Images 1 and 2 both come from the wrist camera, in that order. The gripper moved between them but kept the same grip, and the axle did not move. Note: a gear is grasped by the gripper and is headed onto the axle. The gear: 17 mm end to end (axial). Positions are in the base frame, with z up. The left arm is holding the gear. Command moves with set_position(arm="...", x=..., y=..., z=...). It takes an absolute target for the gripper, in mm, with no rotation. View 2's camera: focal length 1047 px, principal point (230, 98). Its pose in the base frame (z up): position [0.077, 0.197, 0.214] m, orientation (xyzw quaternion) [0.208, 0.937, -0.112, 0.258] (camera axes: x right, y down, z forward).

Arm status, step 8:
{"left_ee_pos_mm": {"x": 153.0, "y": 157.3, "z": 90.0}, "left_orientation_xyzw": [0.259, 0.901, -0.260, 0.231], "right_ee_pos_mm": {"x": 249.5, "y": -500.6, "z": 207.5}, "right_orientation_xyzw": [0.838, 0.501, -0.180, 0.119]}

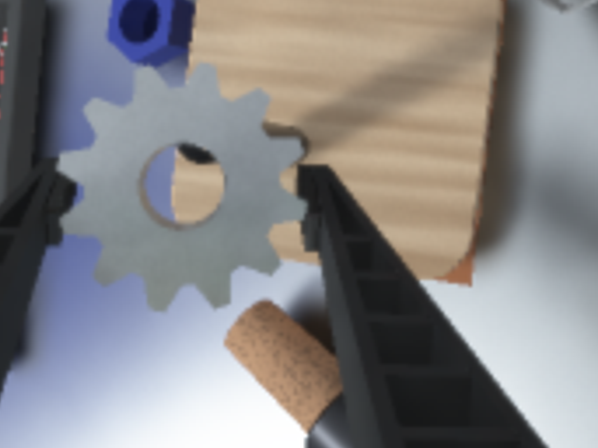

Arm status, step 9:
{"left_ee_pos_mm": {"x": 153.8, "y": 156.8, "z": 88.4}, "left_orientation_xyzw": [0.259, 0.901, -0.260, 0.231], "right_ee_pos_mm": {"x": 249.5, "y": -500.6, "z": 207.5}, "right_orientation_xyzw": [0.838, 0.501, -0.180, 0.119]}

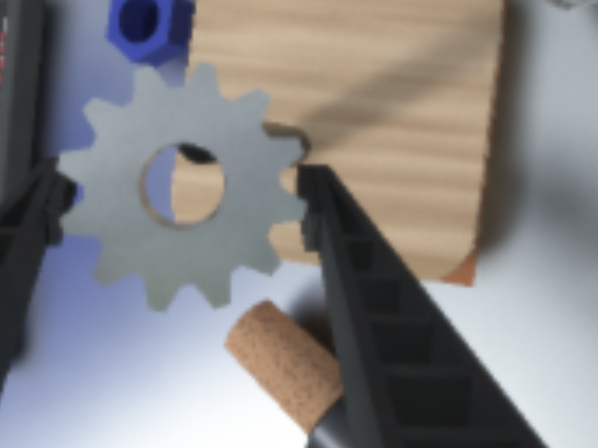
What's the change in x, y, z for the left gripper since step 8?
{"x": 0.8, "y": -0.5, "z": -1.6}
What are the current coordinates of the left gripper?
{"x": 153.8, "y": 156.8, "z": 88.4}
